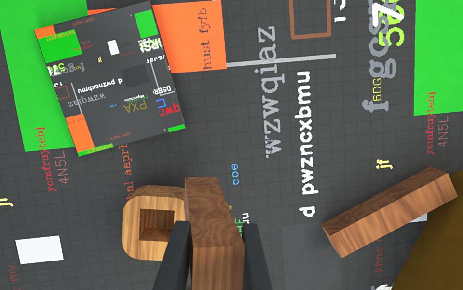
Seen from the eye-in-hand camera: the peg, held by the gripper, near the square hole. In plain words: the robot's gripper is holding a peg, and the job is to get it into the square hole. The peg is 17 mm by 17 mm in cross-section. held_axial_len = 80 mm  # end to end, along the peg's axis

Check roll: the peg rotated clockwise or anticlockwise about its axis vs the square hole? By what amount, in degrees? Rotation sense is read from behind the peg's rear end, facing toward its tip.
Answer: 2° anticlockwise
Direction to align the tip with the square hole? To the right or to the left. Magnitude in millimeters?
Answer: 19.4 mm left
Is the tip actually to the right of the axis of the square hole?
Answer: yes
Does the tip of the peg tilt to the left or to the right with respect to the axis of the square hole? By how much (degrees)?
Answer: 6° left
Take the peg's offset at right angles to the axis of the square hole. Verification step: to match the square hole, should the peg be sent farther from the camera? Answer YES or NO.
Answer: YES
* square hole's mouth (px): [156, 225]
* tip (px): [200, 192]
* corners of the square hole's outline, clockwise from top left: [140, 208], [174, 210], [172, 242], [138, 240]
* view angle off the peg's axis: 19°
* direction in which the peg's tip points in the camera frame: [-0.16, -0.19, 0.97]
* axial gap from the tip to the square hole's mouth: 6.5 mm
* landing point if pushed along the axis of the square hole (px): [200, 188]
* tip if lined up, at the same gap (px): [155, 230]
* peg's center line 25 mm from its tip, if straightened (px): [198, 208]
